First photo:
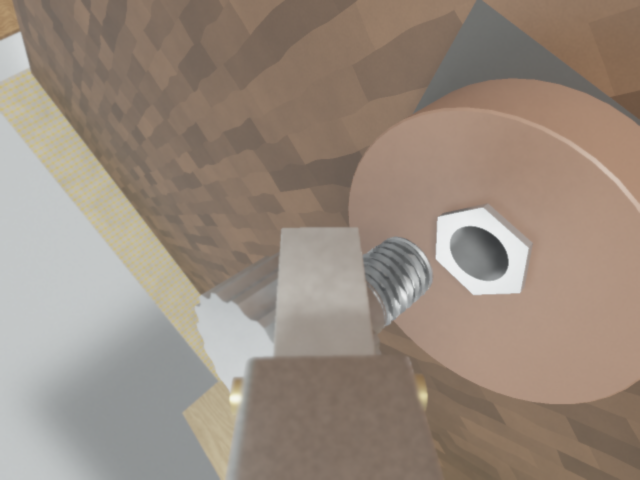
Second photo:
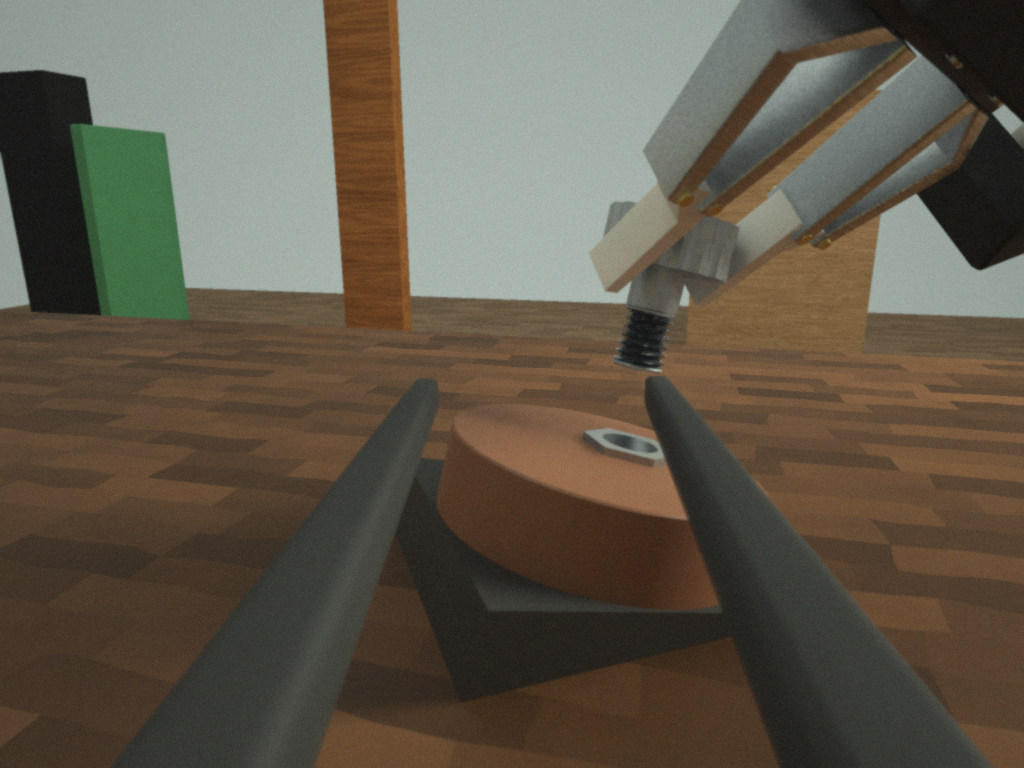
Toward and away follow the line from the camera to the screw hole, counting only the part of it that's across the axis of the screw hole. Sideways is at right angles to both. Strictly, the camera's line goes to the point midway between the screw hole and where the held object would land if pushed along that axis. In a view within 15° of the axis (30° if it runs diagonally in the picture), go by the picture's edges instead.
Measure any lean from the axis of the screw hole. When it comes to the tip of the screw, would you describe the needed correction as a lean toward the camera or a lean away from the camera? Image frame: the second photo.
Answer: Away
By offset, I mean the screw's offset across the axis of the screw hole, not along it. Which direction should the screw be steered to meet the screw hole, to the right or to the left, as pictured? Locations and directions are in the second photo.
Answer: It should be steered to the right.
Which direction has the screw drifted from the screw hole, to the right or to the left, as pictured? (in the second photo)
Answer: It has drifted to the left.
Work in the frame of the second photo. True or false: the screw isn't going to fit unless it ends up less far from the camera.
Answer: True
